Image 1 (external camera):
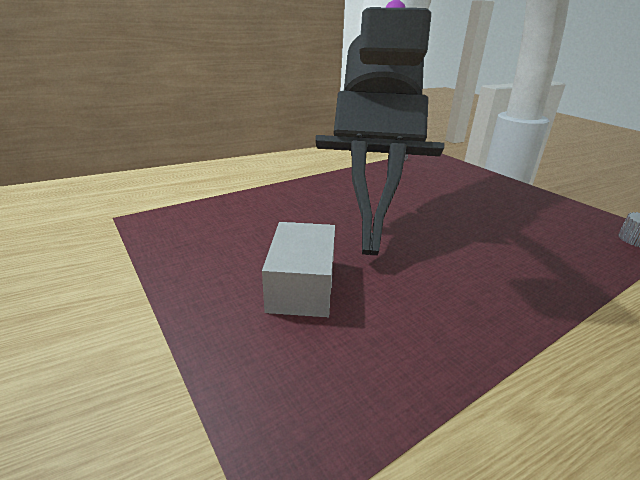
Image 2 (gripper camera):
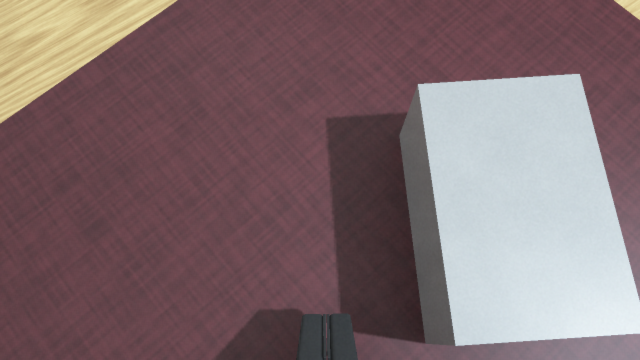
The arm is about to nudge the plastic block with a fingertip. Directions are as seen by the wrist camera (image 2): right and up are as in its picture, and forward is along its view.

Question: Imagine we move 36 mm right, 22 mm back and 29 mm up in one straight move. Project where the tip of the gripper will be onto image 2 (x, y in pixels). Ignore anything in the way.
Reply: [485, 240]

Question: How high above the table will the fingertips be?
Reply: 43 mm

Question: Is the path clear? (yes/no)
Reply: no

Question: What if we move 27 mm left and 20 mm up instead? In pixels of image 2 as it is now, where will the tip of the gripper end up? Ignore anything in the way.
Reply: [229, 264]

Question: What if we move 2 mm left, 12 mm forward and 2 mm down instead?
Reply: [317, 330]

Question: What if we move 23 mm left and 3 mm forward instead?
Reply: [244, 333]
